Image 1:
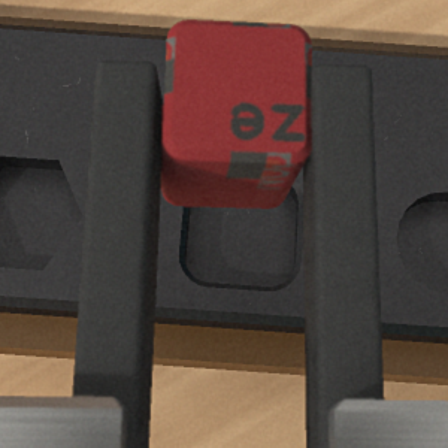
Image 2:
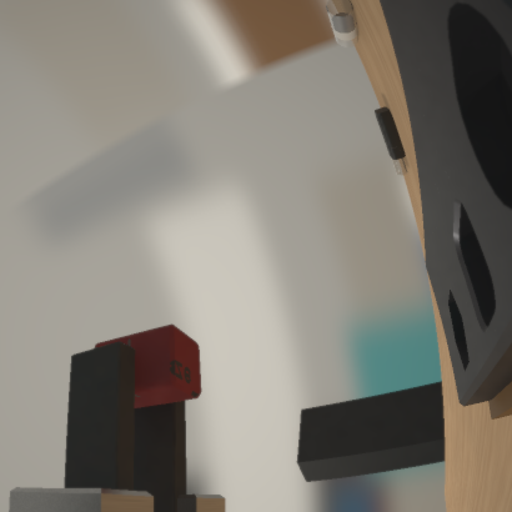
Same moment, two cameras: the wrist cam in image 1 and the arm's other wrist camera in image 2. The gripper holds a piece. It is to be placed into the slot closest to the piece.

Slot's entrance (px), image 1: [242, 227]
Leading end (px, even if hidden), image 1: [224, 148]
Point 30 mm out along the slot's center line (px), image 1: [244, 191]
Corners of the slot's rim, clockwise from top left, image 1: [191, 169], [300, 177], [294, 287], [181, 279]
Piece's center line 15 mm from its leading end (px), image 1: [233, 112]
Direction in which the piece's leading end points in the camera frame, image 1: [-0.09, 0.37, 0.93]
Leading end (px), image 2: [188, 361]
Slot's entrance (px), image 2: [472, 267]
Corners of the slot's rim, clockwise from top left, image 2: [456, 192], [496, 297], [481, 333], [454, 245]
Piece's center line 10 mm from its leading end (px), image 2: [153, 368]
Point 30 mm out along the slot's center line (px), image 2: [338, 302]
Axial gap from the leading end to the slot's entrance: 68 mm
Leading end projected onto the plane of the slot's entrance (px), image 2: [477, 290]
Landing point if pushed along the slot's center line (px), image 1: [225, 246]
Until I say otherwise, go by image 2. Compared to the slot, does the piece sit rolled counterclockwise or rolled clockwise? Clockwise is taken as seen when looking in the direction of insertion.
Counterclockwise
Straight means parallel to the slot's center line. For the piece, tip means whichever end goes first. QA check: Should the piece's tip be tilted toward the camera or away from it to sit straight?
The tip should be tilted 3.8° toward the camera.
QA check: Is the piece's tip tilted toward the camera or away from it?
The tip is tilted 3.8° away from the camera.
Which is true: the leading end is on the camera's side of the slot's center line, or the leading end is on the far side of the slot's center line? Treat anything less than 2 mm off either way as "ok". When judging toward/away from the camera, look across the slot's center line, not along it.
ok
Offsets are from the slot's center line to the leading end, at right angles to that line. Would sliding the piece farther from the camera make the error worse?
Yes
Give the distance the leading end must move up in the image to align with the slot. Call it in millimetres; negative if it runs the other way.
5
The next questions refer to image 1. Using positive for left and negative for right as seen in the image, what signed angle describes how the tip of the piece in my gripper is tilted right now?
3.9°
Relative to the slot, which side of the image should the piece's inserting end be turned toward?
Right
